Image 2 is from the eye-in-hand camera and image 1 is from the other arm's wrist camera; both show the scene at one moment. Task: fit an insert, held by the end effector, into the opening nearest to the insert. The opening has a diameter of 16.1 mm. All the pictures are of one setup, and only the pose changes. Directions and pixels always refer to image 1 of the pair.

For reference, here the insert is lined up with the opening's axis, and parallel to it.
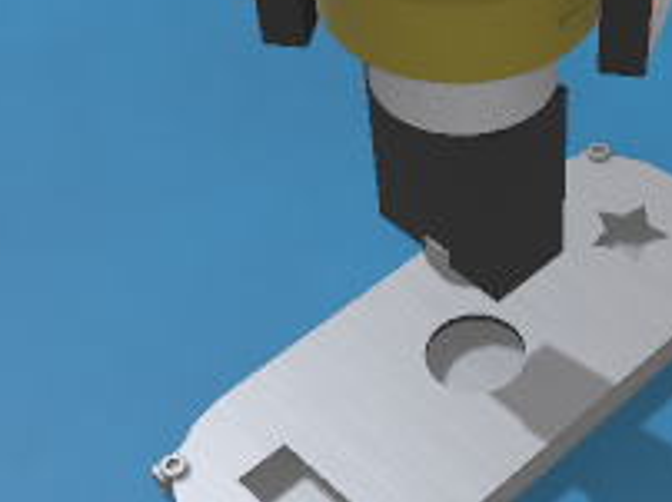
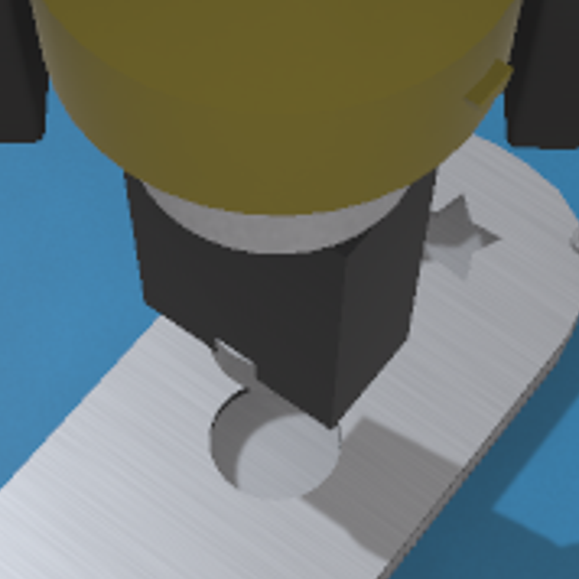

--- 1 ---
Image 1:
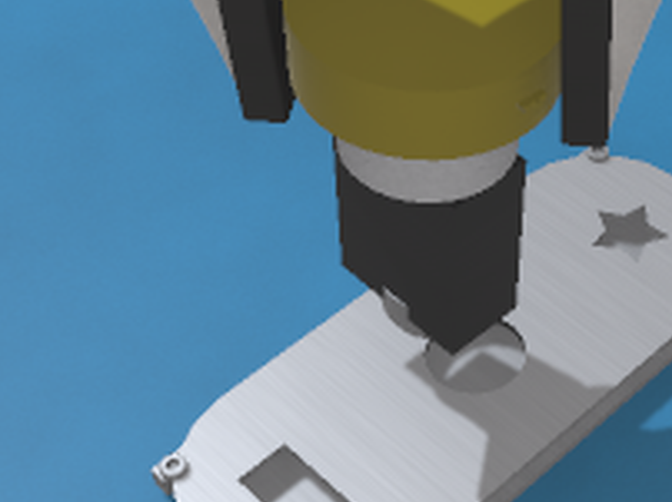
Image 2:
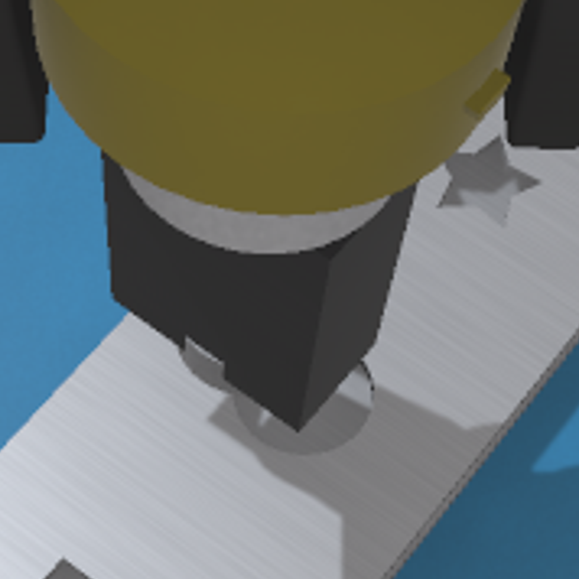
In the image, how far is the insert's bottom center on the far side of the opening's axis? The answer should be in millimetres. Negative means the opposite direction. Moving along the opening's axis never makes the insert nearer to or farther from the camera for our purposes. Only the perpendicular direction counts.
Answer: 1.0
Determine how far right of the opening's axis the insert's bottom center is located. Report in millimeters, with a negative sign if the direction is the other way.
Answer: -6.9
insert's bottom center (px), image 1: [428, 310]
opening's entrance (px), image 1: [475, 352]
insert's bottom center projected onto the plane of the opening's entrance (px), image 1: [431, 350]

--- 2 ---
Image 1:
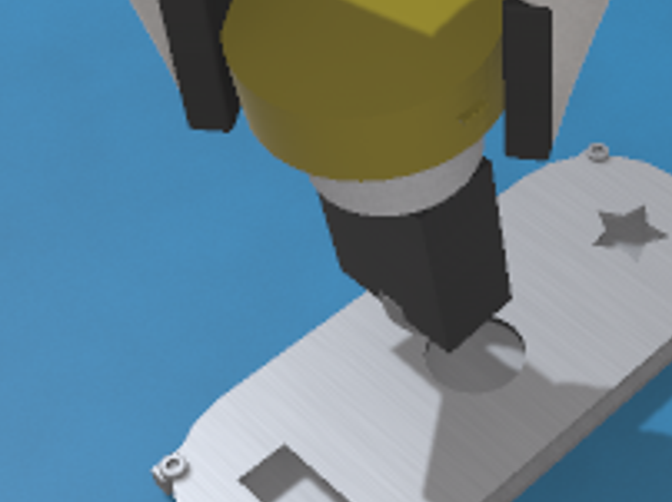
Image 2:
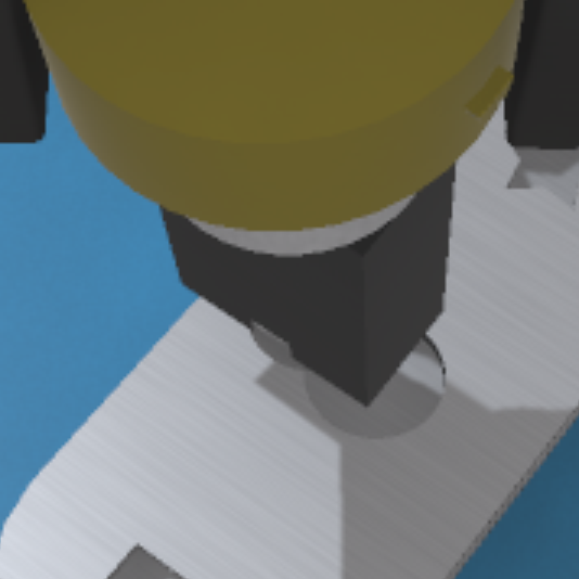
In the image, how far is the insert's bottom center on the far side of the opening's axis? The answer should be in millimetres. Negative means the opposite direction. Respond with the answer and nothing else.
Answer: 3.1
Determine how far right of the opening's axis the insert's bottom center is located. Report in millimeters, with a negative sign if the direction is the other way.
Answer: -6.6
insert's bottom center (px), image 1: [430, 306]
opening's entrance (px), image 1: [475, 352]
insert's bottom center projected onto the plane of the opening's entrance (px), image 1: [433, 340]

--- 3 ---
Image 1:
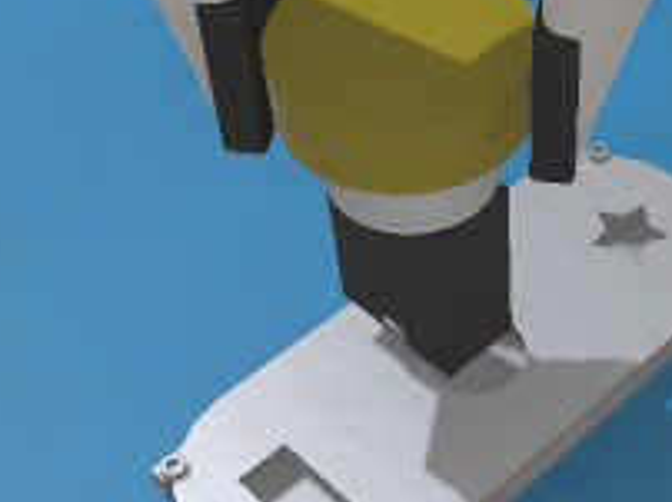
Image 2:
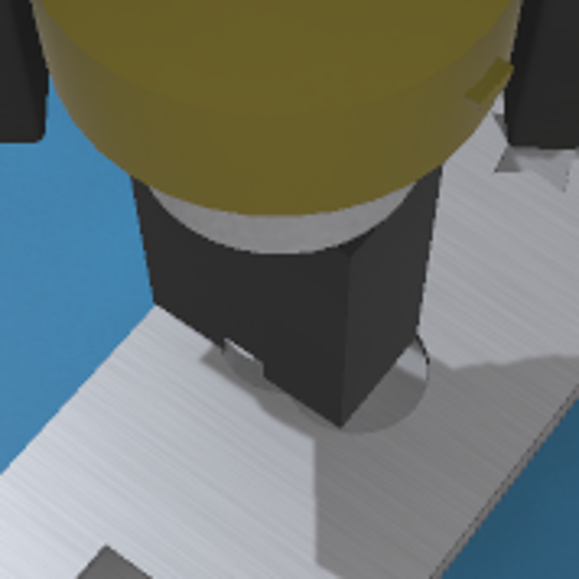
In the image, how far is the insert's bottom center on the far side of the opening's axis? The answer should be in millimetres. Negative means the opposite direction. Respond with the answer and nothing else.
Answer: 2.7
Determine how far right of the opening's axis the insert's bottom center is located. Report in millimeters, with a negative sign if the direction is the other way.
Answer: -7.2
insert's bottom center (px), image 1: [428, 334]
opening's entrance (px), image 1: [475, 352]
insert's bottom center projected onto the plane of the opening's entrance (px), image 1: [429, 342]

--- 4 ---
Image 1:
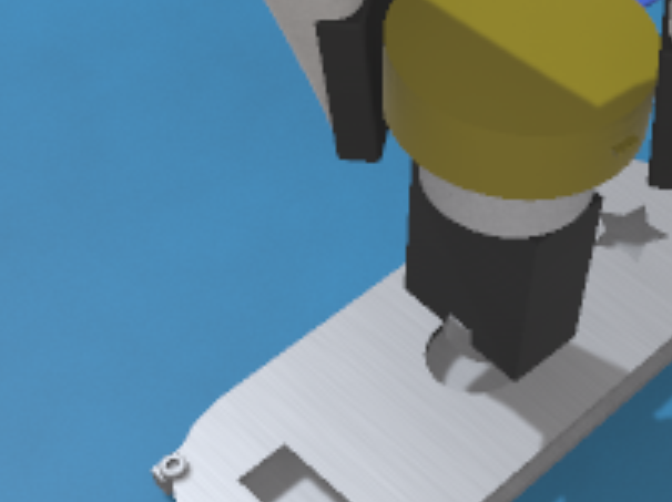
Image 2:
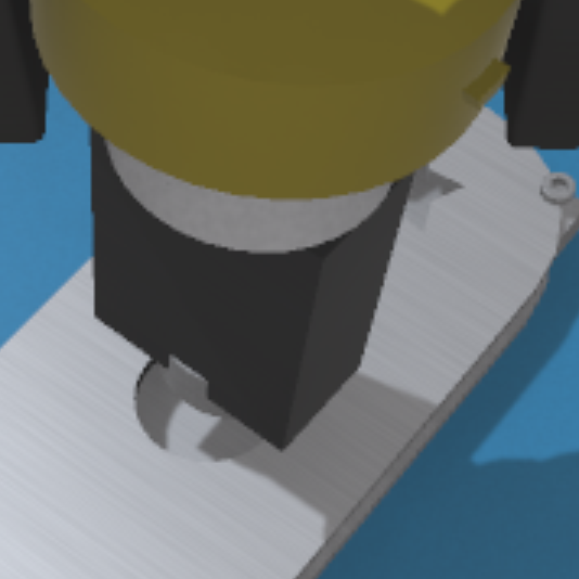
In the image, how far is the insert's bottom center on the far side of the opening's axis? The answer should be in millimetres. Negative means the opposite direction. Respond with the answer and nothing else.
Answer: 0.2
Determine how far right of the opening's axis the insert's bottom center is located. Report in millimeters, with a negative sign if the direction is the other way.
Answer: 1.8
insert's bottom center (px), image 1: [486, 335]
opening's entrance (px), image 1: [475, 352]
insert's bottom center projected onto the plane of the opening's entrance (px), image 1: [487, 351]
